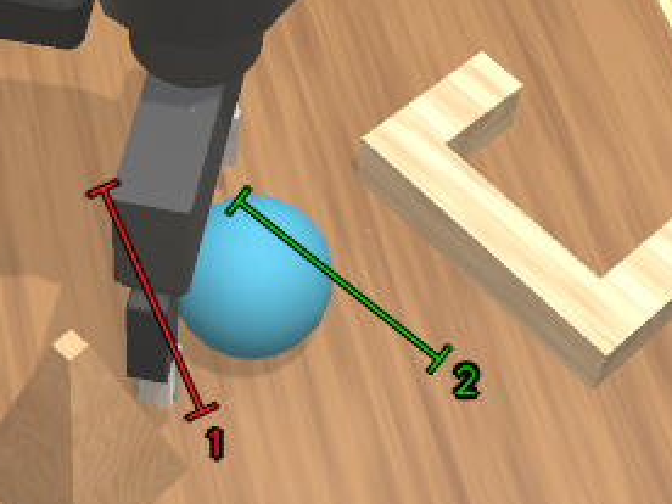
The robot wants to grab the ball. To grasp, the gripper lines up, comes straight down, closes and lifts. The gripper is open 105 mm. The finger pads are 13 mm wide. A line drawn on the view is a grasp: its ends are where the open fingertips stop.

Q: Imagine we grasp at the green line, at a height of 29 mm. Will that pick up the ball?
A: No.
